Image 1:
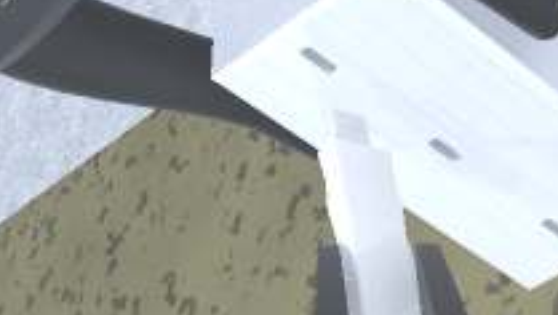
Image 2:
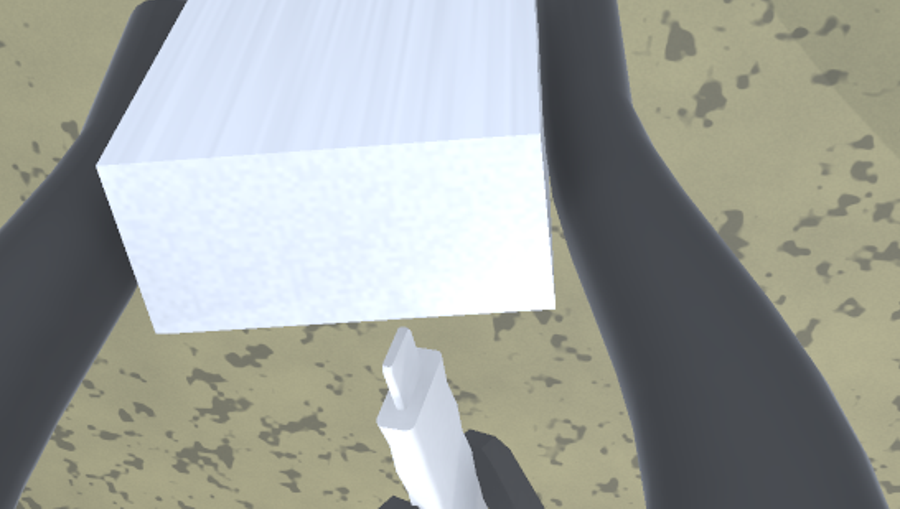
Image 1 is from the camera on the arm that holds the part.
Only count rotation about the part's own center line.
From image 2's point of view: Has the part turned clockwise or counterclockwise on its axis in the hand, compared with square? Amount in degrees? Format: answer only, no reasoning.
counterclockwise, 27.5°

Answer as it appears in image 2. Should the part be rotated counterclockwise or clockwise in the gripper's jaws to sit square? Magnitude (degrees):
clockwise, 27.5°
